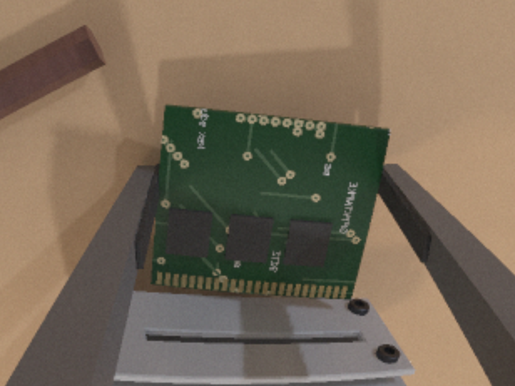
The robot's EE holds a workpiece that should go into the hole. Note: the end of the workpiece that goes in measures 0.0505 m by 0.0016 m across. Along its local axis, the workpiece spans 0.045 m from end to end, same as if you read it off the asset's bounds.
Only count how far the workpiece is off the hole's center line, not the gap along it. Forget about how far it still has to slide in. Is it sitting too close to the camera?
No
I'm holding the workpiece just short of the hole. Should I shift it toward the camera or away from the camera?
I should shift it toward the camera.
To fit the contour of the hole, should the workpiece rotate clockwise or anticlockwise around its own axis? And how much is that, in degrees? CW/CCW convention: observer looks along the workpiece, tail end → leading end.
Anticlockwise, 9°
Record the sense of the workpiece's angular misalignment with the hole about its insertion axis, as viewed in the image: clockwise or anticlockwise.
clockwise
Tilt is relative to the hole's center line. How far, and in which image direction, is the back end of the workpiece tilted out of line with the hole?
3° to the left
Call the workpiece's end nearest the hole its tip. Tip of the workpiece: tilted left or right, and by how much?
Right by 3°
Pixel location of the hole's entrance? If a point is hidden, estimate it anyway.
(260, 337)
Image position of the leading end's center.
(252, 292)
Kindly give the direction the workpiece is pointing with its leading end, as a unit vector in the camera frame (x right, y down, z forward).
[-0.11, 0.96, 0.27]
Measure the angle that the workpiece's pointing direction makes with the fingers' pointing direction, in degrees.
91°
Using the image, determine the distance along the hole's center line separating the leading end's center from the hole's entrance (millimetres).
3.6 mm
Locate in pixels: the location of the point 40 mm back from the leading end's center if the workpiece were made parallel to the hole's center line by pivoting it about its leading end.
(286, 142)
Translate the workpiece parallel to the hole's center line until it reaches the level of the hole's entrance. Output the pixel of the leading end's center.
(250, 304)
